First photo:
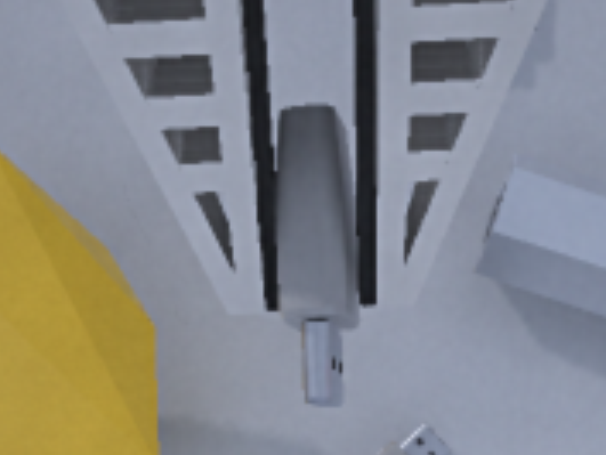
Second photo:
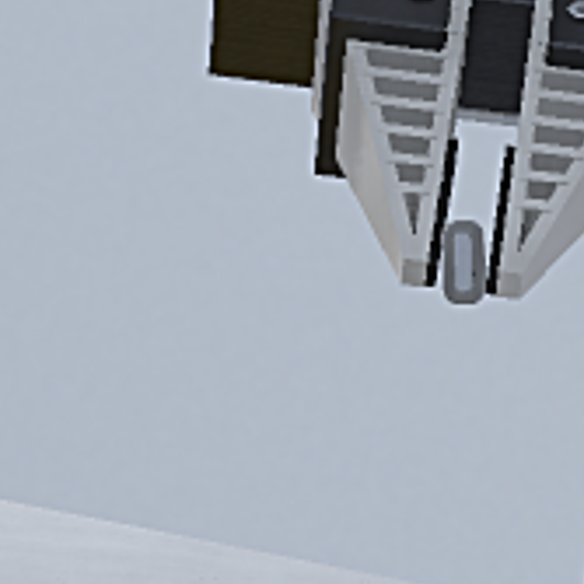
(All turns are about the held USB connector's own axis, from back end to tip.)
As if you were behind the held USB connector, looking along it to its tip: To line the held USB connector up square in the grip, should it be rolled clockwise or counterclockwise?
Counterclockwise

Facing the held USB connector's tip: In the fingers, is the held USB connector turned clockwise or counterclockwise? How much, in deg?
10 degrees counterclockwise
